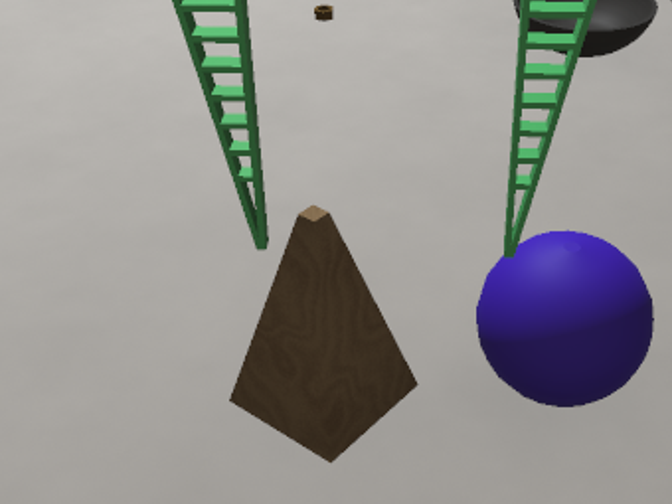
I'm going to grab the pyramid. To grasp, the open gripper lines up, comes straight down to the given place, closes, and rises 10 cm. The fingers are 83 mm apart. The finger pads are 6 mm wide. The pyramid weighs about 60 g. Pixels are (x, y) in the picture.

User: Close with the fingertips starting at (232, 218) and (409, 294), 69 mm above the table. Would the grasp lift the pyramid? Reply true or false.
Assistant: true
